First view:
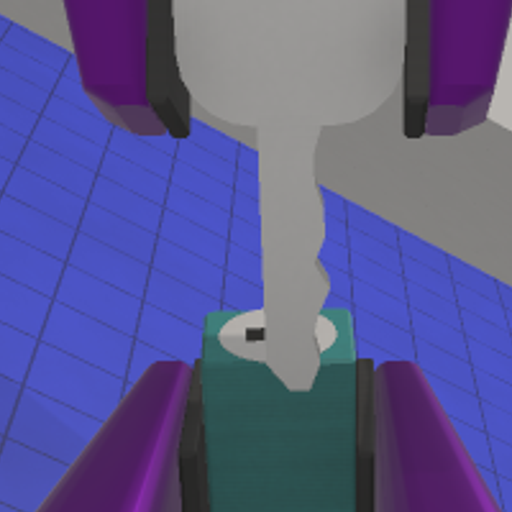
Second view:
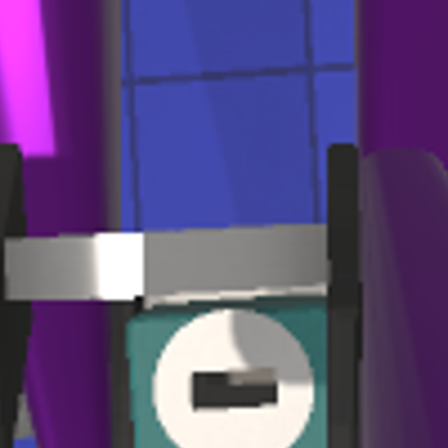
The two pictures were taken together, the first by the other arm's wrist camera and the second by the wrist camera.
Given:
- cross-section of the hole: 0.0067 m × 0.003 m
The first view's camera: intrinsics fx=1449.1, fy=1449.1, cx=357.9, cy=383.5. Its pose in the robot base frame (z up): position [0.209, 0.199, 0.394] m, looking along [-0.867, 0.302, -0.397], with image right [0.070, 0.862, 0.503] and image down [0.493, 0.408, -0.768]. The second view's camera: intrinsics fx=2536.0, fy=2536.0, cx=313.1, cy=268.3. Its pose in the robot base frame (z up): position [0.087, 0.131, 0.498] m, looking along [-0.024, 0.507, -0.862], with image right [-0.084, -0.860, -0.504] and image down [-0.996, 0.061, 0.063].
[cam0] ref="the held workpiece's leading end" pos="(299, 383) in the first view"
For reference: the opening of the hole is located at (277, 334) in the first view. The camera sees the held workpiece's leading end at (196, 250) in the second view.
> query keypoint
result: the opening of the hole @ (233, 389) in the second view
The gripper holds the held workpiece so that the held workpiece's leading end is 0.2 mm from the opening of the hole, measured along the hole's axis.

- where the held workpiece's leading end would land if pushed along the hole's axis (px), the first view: (299, 384)
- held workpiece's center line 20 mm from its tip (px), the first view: (295, 194)

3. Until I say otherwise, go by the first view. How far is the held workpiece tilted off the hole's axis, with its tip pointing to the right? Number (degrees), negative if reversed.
0.0
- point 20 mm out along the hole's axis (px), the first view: (271, 154)
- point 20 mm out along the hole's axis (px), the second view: (224, 409)

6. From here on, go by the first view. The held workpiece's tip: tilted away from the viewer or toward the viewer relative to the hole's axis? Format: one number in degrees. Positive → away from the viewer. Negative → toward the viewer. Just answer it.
0.0
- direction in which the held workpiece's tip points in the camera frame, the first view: [0.00, 0.87, 0.49]

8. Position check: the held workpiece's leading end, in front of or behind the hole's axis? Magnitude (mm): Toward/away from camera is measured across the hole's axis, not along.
11 mm in front

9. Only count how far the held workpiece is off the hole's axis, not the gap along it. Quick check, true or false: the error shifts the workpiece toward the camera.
True
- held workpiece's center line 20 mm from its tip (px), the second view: (183, 255)
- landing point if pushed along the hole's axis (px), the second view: (196, 250)

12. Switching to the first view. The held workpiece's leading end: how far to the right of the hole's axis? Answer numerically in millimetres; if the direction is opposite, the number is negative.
2

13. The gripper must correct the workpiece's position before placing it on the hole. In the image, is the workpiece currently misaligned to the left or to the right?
To the right
